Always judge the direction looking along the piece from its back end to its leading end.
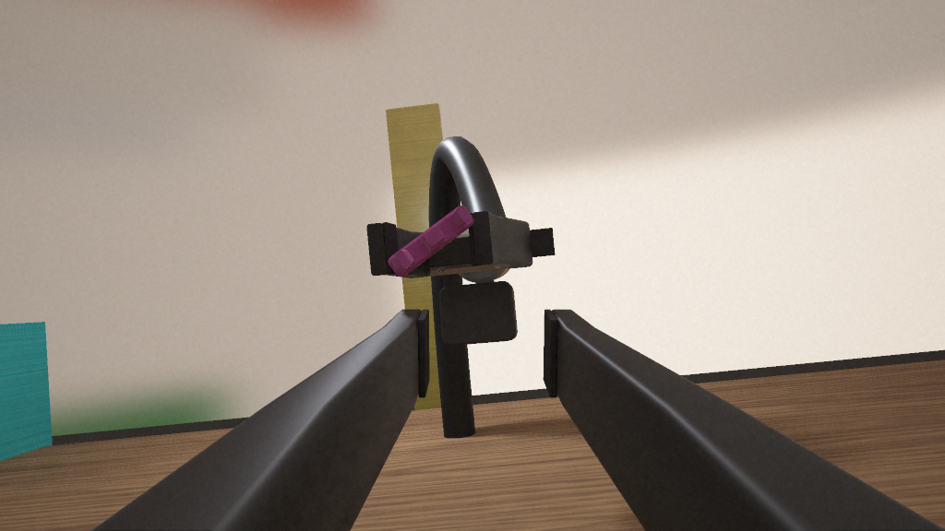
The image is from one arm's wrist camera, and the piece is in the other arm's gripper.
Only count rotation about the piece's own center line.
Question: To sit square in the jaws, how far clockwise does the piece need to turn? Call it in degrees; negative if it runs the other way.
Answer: -31.5
